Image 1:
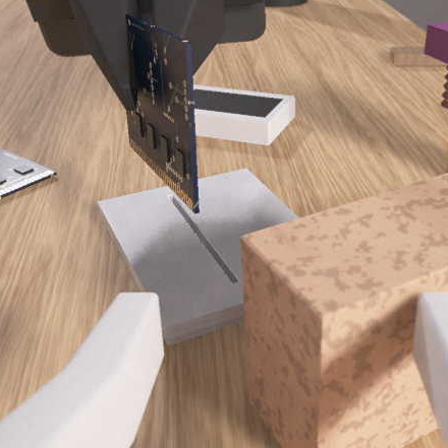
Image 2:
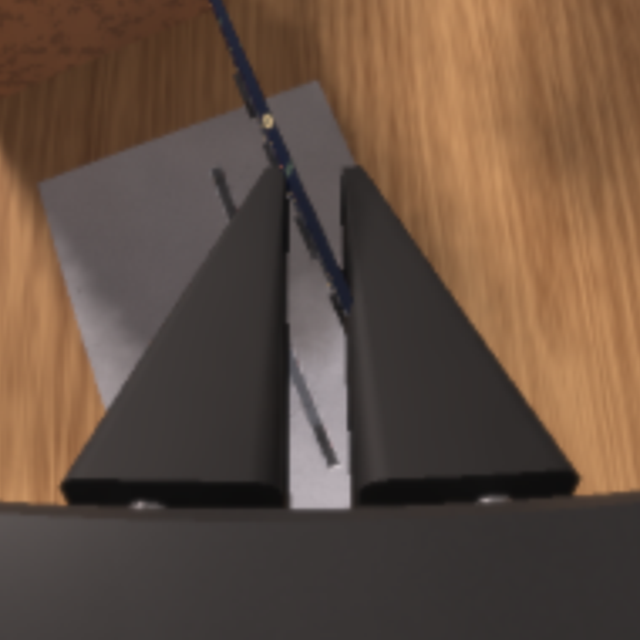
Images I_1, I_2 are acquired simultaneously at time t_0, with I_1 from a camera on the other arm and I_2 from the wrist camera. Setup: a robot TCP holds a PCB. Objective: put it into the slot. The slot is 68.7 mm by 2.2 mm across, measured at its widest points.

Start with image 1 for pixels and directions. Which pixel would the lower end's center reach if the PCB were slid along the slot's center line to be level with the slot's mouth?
[169, 240]

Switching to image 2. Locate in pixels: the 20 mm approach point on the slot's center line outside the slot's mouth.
[259, 278]

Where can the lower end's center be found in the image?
[316, 246]

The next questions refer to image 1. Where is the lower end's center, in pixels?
[160, 175]

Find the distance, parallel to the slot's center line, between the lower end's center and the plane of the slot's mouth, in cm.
2.6 cm

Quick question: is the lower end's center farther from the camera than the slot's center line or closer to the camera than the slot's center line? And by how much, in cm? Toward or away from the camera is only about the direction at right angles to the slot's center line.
closer, 0.3 cm

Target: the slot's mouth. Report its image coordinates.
[199, 233]

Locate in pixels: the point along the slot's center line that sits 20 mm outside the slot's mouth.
[194, 185]

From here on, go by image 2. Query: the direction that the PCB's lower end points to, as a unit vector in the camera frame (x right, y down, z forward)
[0.01, 0.37, 0.93]

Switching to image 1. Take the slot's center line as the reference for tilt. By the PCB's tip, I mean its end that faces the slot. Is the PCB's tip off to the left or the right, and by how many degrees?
The left, 3°

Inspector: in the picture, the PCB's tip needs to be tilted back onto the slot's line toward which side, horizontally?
Right

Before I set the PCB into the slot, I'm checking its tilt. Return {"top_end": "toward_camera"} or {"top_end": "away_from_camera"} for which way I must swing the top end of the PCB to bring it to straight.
{"top_end": "toward_camera"}

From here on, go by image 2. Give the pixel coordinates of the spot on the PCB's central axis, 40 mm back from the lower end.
[288, 171]

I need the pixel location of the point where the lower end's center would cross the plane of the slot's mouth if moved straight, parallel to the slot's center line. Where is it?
[323, 290]

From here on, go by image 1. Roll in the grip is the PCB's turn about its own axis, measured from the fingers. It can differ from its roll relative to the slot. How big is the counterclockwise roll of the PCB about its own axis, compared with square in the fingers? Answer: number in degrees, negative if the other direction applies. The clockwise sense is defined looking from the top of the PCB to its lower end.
22

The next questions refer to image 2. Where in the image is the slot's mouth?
[270, 309]
